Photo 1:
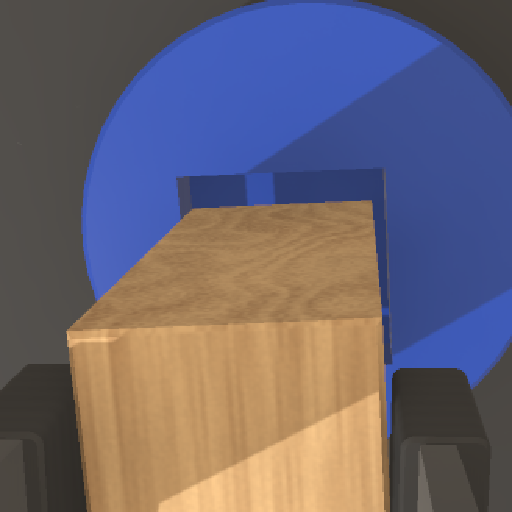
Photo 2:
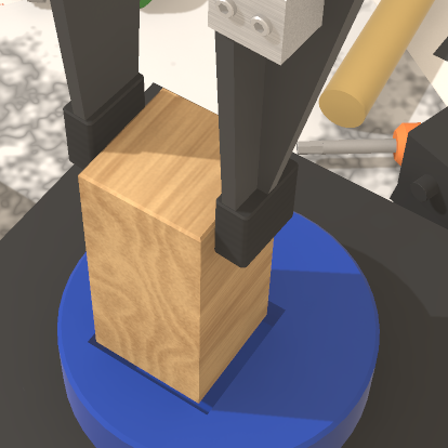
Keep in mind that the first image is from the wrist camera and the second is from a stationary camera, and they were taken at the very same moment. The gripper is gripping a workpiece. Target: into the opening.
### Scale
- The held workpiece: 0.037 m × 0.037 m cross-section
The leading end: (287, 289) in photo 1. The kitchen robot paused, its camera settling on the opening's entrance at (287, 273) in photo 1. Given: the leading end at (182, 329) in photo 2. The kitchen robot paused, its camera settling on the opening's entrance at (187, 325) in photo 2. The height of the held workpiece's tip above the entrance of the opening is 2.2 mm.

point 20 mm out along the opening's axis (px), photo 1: (279, 301)
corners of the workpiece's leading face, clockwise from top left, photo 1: (197, 211), (368, 203), (375, 365), (210, 372)
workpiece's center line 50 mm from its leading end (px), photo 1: (261, 380)
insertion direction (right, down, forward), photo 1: [-0.01, -0.20, 0.98]
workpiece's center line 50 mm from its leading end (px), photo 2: (181, 228)
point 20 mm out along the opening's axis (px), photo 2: (187, 289)
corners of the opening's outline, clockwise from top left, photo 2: (169, 245), (285, 310), (207, 415), (87, 341)
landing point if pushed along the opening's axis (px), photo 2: (182, 333)
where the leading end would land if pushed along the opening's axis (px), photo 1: (288, 286)
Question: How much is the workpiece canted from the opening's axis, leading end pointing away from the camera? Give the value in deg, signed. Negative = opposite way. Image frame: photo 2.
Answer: -0.6
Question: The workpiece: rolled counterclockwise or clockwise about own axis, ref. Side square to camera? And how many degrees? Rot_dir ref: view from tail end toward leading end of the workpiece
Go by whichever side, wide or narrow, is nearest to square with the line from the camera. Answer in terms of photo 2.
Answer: clockwise, 34.9°
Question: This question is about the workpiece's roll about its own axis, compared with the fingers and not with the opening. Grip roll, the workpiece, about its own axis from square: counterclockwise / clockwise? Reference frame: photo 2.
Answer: counterclockwise
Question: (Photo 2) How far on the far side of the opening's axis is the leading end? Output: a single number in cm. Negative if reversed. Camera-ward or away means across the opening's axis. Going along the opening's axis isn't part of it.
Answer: -0.26
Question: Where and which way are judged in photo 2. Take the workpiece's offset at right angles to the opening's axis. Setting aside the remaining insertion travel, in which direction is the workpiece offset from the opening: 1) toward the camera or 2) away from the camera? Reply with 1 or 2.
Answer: 1
